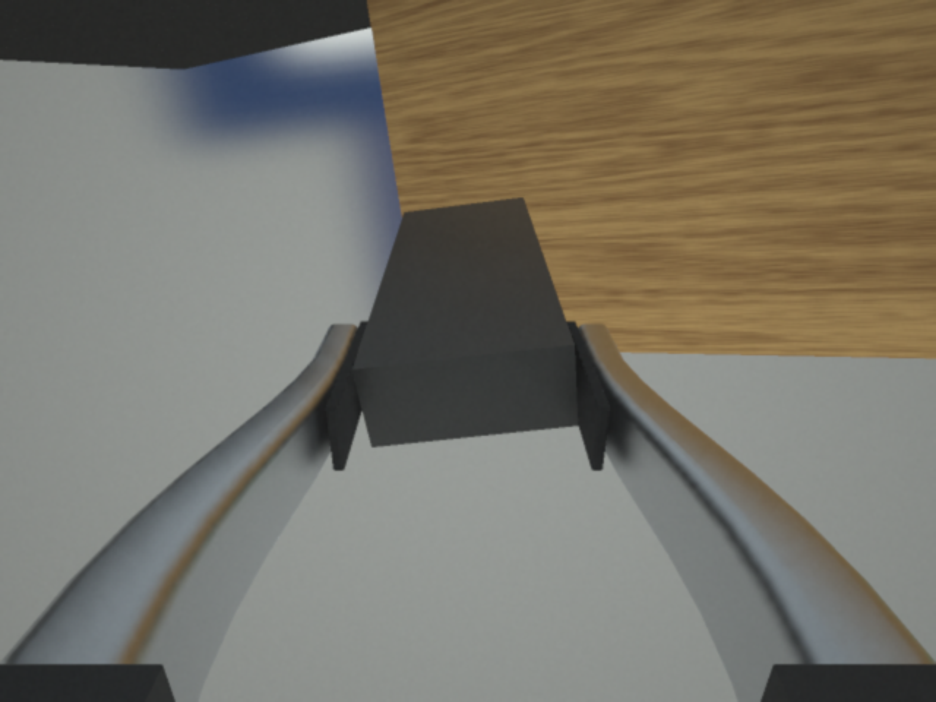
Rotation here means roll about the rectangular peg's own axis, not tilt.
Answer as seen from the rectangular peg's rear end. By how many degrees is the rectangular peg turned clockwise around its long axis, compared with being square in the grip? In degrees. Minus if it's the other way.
-7
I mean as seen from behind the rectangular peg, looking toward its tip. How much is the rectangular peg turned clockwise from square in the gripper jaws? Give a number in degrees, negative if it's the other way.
-7
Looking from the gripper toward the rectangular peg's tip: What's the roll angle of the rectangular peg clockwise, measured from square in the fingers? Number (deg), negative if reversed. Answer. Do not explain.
-7
